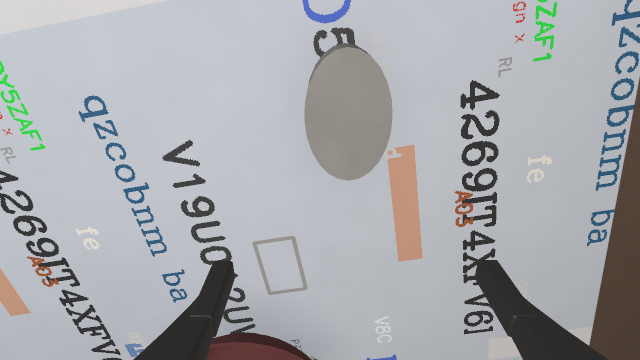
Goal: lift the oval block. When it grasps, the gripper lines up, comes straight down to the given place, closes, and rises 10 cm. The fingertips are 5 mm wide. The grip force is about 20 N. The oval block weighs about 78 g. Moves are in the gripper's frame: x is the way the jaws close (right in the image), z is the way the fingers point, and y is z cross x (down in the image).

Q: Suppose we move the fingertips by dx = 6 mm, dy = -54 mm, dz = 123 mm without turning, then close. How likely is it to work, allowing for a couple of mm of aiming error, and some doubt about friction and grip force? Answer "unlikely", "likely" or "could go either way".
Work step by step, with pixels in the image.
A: Open fingertips: (283, 51) and (418, 50)
Their height above the table: 18 mm
Way in: clear.
The fingers overlap it by 9 mm from their tips.
They only catch its edge, so the first finger pushes it aside.
Answer: unlikely
